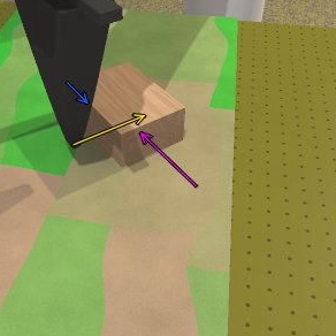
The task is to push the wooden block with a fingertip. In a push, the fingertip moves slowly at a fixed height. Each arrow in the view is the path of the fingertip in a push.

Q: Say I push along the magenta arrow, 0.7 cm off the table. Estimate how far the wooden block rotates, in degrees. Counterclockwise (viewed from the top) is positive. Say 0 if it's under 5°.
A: 0
